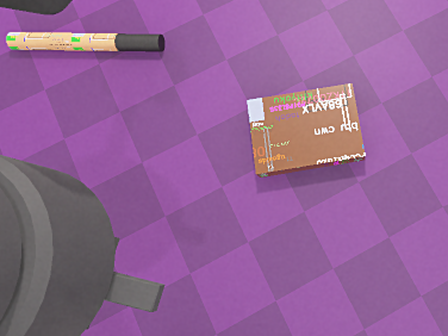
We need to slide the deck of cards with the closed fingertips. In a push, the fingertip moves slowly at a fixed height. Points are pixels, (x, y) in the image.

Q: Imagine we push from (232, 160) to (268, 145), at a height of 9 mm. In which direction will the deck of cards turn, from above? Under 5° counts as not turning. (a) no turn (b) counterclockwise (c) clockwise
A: a
